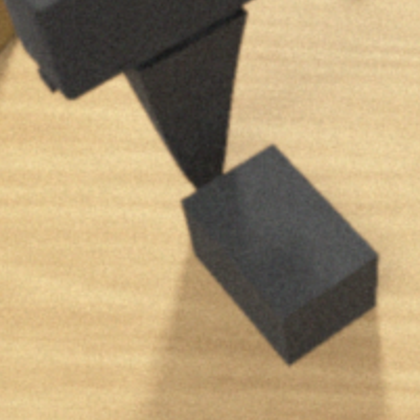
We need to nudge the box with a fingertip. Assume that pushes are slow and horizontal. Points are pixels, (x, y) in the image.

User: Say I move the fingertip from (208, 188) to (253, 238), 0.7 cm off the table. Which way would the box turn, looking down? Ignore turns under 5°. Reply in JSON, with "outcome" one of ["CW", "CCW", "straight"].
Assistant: {"outcome": "straight"}
